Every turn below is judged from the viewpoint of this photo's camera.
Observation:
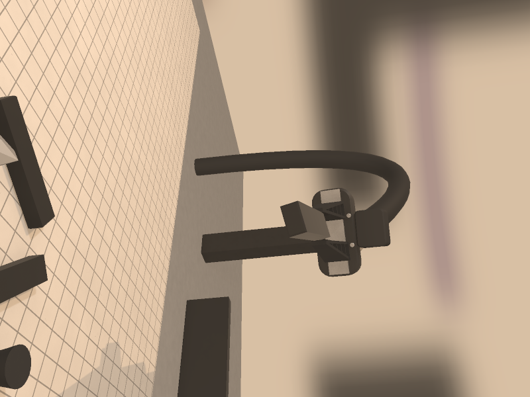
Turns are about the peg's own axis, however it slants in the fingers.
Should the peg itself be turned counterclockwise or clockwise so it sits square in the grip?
clockwise

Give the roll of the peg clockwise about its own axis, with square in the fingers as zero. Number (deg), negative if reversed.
-11
